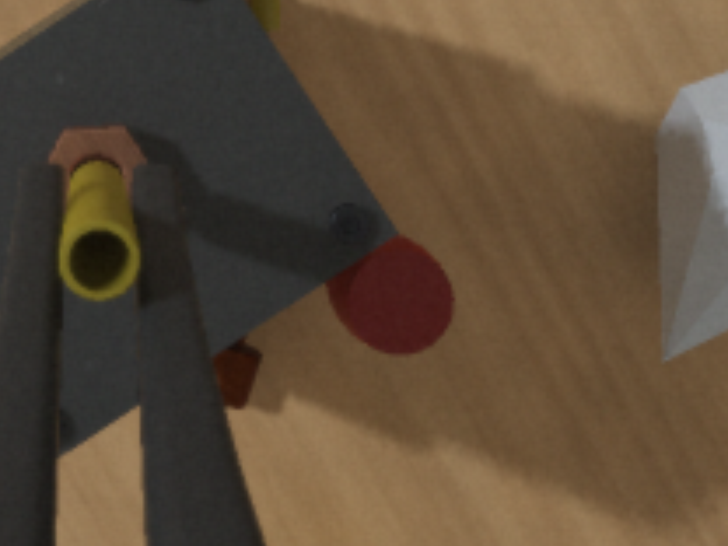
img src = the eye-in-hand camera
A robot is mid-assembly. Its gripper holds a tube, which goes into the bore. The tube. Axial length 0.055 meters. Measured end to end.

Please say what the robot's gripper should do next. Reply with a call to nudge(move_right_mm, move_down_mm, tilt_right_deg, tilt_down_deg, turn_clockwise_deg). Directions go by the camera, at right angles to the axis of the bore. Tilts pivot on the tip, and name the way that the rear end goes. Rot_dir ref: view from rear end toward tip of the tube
nudge(-0.1, 0.0, 0, 0, 0)
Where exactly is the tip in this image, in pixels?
(97, 189)
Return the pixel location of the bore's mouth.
(96, 182)
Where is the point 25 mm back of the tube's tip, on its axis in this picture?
(98, 215)
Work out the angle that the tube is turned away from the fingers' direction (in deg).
31
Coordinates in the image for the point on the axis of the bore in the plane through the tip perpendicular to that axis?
(97, 189)
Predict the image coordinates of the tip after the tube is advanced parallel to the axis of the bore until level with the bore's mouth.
(97, 182)
